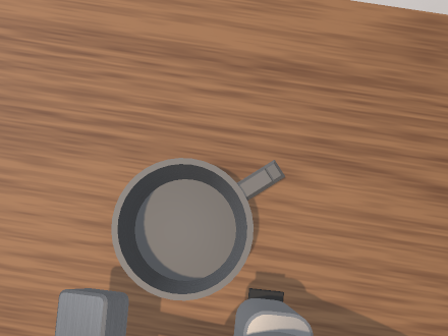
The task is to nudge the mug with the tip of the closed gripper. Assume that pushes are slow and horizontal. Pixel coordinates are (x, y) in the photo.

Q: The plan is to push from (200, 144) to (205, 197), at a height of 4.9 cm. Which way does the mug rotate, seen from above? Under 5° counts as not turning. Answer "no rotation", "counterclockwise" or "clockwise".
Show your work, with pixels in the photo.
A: In the photo, it goes mostly down.
The center of mass is at (192, 224).
The push's line passes right of the center of mass.
Pushing down, right of the center of mass, turns it clockwise.
Answer: clockwise
